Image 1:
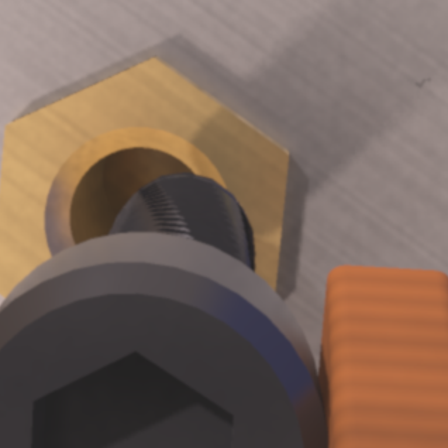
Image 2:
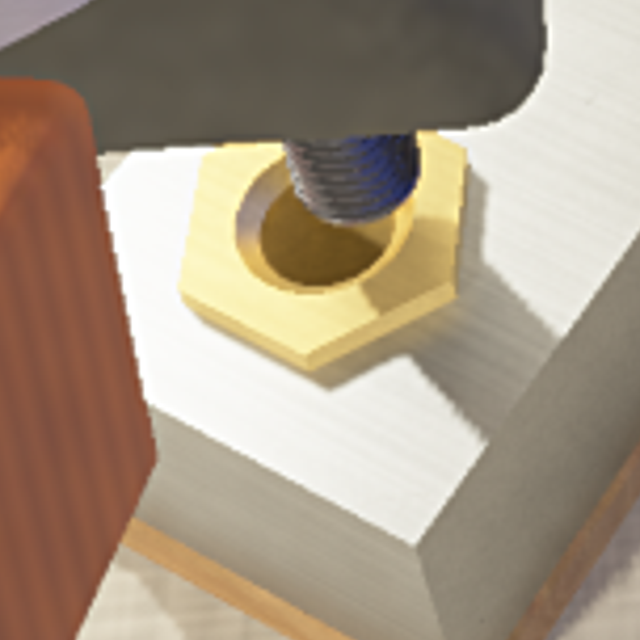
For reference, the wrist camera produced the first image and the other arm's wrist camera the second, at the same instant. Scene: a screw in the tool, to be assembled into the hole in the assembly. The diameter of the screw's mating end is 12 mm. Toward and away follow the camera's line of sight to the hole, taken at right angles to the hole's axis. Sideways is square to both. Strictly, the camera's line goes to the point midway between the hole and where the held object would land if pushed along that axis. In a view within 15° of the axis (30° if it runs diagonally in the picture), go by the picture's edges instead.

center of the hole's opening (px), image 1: [138, 221]
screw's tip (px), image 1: [184, 241]
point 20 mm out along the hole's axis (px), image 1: [115, 266]
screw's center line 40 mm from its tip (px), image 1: [146, 396]
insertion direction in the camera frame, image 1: [0.07, -0.04, 1.00]
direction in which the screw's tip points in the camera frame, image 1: [0.07, -0.07, 1.00]
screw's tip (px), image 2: [359, 174]
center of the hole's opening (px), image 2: [324, 216]
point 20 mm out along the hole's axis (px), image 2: [285, 93]
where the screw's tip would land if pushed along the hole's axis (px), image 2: [371, 215]
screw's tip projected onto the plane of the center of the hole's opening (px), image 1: [188, 227]
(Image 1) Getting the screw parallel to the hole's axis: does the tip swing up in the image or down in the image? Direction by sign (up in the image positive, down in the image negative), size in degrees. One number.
-2
